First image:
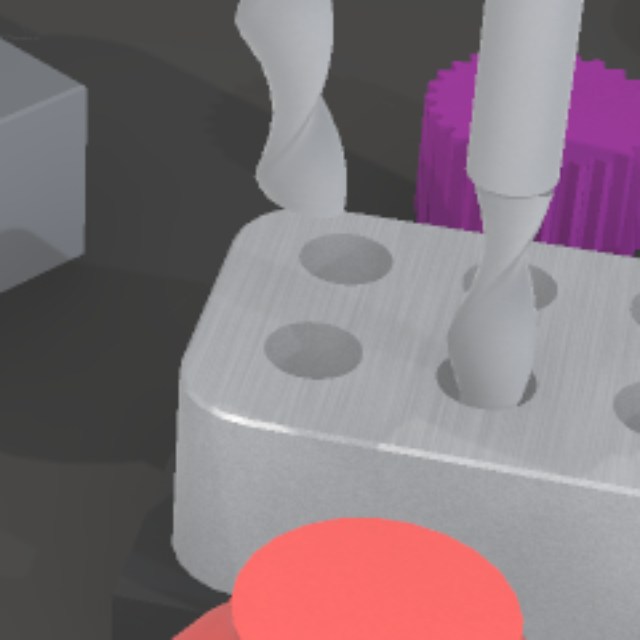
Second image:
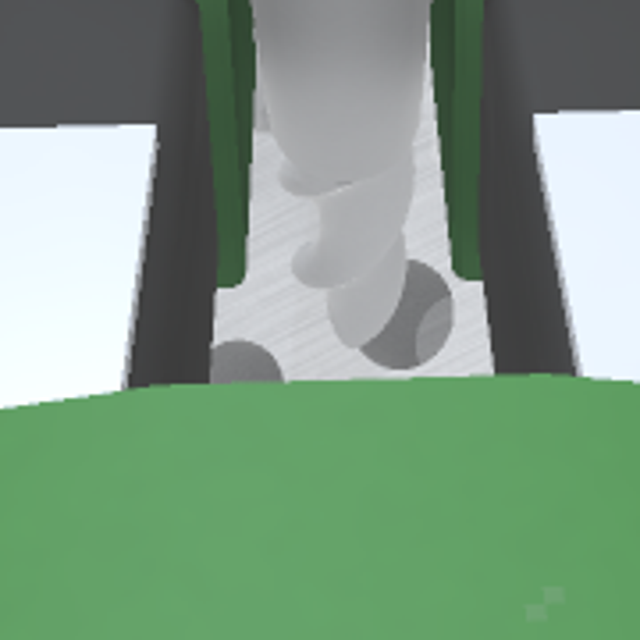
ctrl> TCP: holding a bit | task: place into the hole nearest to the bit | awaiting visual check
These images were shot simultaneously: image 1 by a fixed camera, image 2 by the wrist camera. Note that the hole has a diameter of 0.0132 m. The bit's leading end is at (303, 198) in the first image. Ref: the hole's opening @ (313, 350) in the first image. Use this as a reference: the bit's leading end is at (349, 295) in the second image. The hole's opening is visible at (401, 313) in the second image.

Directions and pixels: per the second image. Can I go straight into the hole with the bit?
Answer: No. Swing the bit's tail end 12° down in the image and 16° away from the camera, pivoting on its leading end. Move the bit 0.6 mm up in the image and 3.0 mm away from the camera. Then slide it straight in.
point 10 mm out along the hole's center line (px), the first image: (318, 288)
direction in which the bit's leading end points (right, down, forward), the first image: [0.13, 0.63, 0.77]
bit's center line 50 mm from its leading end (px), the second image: (345, 142)
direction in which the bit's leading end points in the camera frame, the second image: [0.00, 0.42, 0.91]
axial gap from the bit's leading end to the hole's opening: 24.5 mm
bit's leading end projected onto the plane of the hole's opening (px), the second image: (420, 328)
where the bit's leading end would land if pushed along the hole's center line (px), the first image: (291, 353)
